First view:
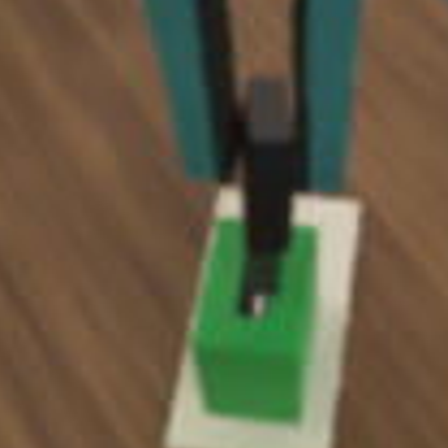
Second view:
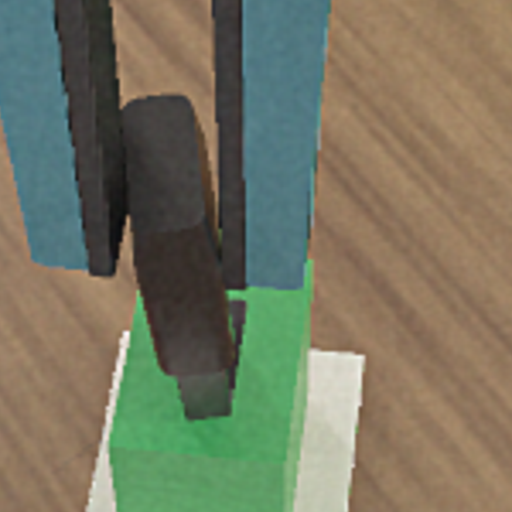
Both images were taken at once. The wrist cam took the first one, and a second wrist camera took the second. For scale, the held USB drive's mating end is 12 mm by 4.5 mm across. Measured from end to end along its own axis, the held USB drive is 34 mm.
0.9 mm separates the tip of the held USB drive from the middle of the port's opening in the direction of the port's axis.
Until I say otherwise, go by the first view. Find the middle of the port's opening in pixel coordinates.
(256,282)
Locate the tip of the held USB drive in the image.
(262,267)
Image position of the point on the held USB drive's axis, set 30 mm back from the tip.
(268,129)
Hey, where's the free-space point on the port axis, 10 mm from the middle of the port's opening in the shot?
(253,247)
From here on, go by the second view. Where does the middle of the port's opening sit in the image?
(213,349)
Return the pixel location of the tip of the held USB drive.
(203,364)
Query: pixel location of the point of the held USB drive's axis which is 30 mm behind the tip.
(167,190)
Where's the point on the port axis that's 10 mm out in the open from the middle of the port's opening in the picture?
(211,287)
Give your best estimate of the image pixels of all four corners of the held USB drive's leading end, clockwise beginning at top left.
(174,314), (219,308), (232,416), (185,422)
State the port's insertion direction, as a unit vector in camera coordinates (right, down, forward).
[0.00, 0.55, 0.83]
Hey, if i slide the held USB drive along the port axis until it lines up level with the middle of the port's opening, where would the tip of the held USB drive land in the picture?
(203,369)
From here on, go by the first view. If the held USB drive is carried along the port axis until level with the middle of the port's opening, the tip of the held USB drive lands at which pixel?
(263,270)
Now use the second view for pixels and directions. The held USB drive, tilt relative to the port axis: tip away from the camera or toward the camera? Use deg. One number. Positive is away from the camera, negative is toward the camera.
6
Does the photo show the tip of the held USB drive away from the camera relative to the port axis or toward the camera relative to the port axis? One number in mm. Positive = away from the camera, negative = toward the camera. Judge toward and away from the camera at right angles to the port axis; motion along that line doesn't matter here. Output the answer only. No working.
-2.3
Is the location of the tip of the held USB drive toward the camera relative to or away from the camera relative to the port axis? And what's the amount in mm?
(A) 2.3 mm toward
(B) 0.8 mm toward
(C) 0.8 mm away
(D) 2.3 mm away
A
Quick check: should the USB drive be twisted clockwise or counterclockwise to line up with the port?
clockwise
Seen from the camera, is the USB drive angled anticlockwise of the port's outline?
Yes
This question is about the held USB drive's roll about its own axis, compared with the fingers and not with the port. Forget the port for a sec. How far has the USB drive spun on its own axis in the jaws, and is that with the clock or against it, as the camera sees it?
14 degrees against the clock
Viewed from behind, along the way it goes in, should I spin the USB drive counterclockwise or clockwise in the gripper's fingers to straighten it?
clockwise
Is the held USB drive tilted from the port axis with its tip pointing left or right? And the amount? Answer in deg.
right, 4°
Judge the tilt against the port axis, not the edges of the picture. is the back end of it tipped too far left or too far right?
left
